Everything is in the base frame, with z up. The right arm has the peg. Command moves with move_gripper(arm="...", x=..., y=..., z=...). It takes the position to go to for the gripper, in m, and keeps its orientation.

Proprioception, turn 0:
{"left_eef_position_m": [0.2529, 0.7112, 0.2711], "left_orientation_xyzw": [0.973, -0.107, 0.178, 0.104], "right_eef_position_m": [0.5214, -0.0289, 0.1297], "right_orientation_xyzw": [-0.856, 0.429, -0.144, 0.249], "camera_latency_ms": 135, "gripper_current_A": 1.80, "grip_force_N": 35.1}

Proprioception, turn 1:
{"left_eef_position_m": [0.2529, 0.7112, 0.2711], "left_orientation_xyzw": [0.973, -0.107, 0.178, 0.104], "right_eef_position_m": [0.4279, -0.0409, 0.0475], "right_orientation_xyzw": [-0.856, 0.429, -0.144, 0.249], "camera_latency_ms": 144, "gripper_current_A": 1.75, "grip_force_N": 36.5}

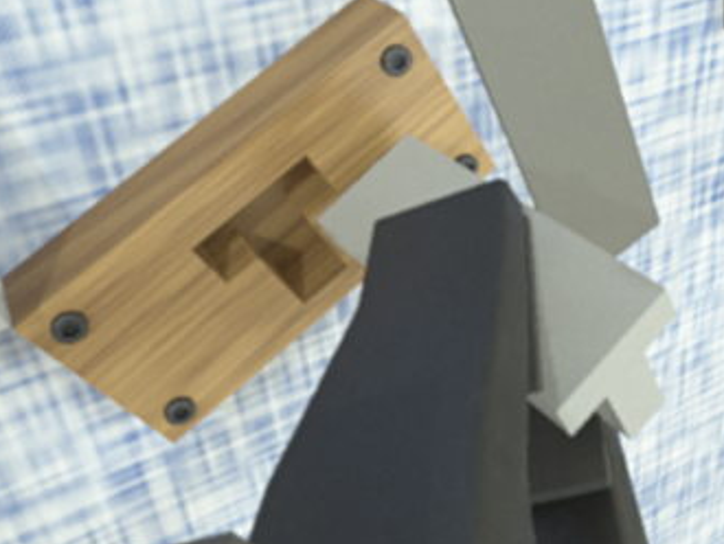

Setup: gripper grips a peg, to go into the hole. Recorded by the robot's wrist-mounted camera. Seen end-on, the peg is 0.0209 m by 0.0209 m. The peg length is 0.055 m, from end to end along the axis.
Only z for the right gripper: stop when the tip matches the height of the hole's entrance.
move_gripper(arm="right", x=0.4279, y=-0.0409, z=0.0426)
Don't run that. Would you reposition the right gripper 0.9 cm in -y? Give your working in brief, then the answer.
Now at [0.4279, -0.0409, 0.0475]
Move by [0.0000, -0.0090, 0.0000]
x: 0.4279 + 0.0000 = 0.4279
y: -0.0409 - 0.0090 = -0.0499
z: 0.0475 + 0.0000 = 0.0475
Answer: move_gripper(arm="right", x=0.4279, y=-0.0499, z=0.0475)
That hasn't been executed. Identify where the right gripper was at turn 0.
[0.5214, -0.0289, 0.1297]
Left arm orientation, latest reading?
[0.973, -0.107, 0.178, 0.104]
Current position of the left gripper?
[0.2529, 0.7112, 0.2711]
